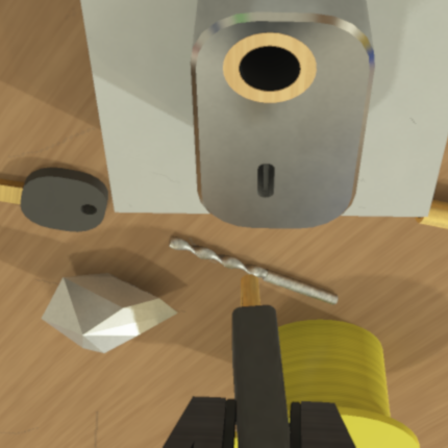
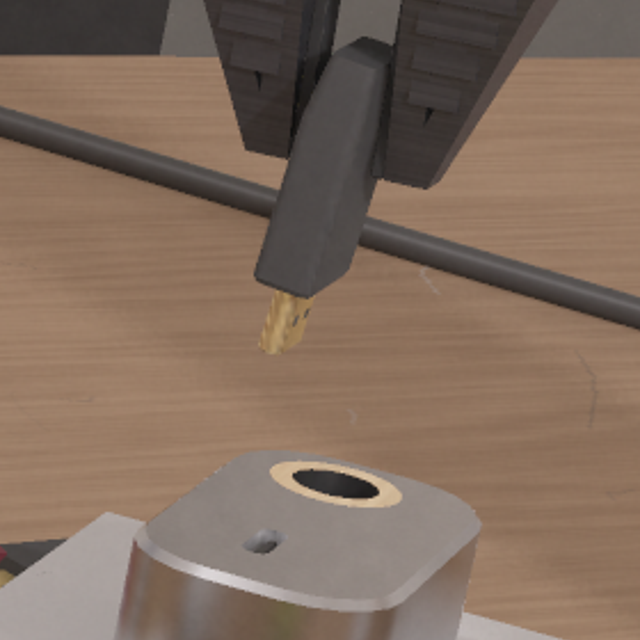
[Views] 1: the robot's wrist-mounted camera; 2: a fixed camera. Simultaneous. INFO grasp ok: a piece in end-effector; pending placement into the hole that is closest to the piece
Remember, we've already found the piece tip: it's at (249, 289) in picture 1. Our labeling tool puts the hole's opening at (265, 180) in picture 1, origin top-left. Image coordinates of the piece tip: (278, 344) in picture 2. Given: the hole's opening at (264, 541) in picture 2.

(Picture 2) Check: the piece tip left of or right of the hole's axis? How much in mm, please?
2.5 mm left

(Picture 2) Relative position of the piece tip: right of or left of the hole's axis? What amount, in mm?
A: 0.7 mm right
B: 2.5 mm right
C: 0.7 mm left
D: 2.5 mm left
D

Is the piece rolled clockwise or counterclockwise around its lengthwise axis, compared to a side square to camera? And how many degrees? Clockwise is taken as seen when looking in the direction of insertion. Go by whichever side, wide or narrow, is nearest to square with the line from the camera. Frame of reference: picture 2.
12 degrees clockwise

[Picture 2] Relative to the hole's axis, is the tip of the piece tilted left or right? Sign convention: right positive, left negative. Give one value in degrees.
-5

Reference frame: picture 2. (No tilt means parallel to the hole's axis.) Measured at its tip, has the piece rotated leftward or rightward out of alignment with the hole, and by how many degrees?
Leftward, 5°

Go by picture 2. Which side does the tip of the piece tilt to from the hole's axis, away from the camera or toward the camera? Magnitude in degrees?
1 degree away

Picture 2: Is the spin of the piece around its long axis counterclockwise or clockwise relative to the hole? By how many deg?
0 degrees

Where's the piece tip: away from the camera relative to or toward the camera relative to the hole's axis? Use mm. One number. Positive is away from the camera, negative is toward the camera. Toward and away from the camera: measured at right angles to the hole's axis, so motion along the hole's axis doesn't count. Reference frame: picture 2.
-0.5
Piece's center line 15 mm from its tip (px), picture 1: (257, 389)
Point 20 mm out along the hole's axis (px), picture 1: (265, 288)
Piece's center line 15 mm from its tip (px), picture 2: (324, 198)
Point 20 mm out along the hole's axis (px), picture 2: (306, 344)
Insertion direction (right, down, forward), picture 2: [-0.16, 0.93, 0.33]
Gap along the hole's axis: 19.6 mm
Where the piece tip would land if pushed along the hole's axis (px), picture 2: (238, 537)
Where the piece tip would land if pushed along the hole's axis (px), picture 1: (251, 184)
